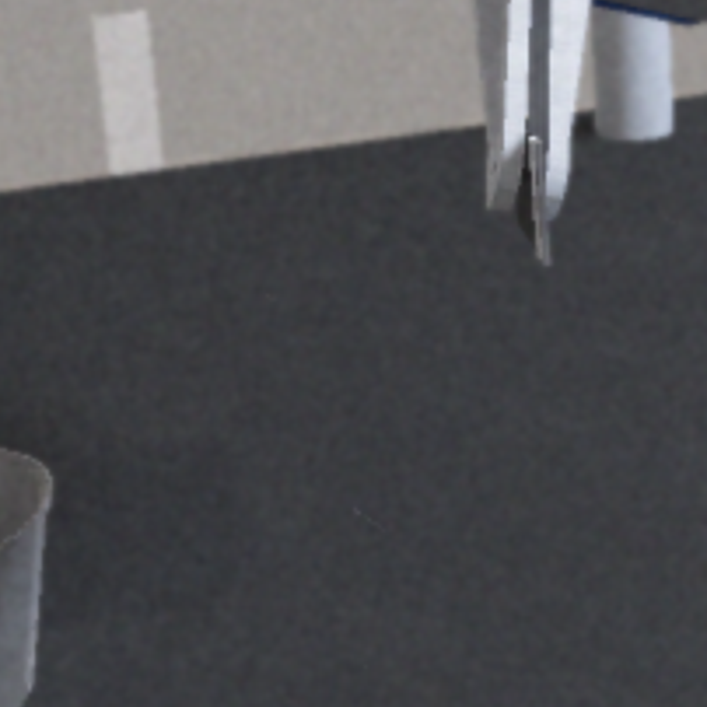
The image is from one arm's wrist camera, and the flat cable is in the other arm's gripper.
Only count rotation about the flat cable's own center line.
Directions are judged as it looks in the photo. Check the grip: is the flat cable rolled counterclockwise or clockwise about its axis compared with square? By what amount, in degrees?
counterclockwise, 16 deg
